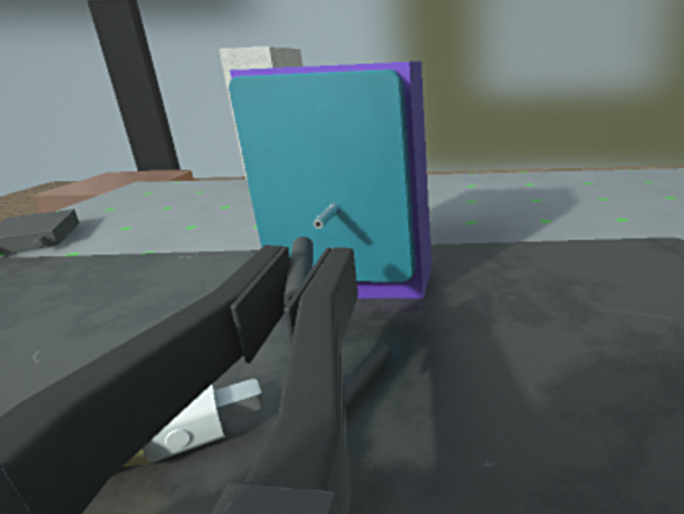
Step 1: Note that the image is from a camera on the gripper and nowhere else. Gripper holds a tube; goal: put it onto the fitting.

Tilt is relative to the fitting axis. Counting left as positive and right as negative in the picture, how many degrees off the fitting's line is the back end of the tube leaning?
-18°
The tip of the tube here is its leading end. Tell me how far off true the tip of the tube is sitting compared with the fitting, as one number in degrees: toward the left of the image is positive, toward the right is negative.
18°
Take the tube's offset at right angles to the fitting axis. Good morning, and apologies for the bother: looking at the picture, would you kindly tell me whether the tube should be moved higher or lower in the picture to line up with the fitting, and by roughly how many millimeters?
Higher, by 3.3 mm
